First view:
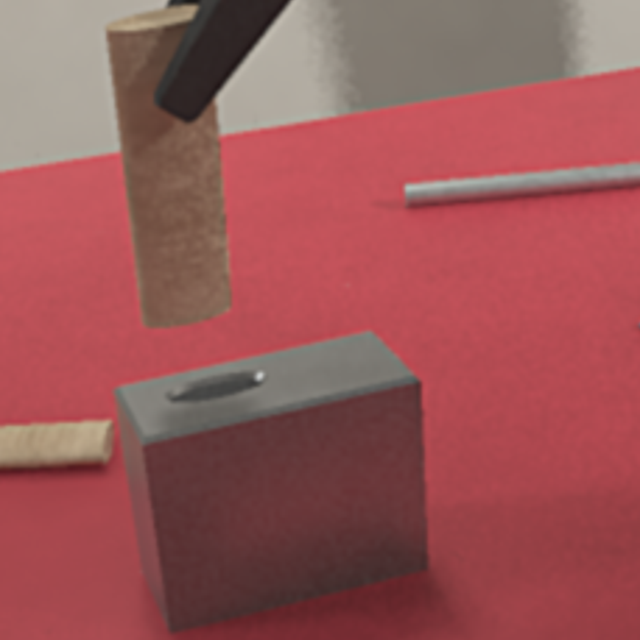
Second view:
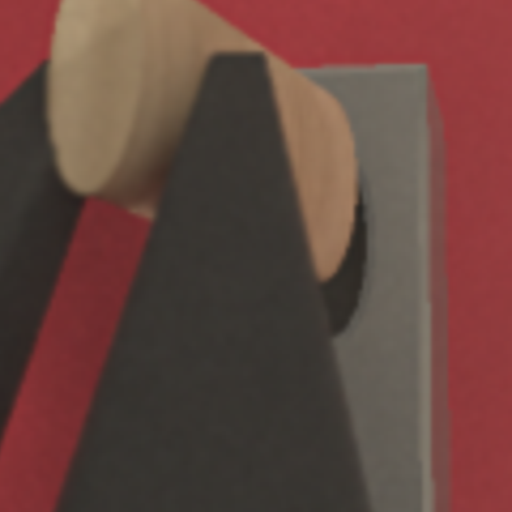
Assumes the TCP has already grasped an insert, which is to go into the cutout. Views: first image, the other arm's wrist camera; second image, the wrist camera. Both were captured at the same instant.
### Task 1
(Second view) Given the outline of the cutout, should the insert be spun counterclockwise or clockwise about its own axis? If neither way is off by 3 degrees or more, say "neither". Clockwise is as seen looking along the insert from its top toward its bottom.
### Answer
neither
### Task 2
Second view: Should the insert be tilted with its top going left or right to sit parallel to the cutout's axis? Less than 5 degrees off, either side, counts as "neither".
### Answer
right
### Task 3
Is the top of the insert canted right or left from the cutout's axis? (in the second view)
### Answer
left
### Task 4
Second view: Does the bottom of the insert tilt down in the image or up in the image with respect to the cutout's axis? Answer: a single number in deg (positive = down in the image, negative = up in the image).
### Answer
1
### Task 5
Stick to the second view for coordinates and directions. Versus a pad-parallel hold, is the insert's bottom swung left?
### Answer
no
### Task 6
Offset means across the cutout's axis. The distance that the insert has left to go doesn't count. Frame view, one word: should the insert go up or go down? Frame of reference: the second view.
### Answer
down
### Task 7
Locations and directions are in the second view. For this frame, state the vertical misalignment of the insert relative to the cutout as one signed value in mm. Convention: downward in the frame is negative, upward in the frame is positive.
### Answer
+3.3 mm
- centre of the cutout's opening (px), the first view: [216, 387]
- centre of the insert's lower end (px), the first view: [187, 314]
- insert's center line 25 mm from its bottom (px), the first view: [174, 183]
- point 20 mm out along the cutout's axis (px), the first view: [203, 281]
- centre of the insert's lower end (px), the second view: [322, 185]
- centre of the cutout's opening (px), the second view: [329, 243]
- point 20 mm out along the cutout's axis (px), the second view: [306, 216]
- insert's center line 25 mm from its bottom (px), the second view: [232, 136]
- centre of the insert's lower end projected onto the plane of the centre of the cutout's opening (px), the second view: [338, 206]
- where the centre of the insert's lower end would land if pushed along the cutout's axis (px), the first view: [196, 389]
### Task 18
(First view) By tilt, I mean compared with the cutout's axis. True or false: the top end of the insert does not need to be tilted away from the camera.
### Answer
False
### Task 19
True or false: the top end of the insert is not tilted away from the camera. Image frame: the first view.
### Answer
True
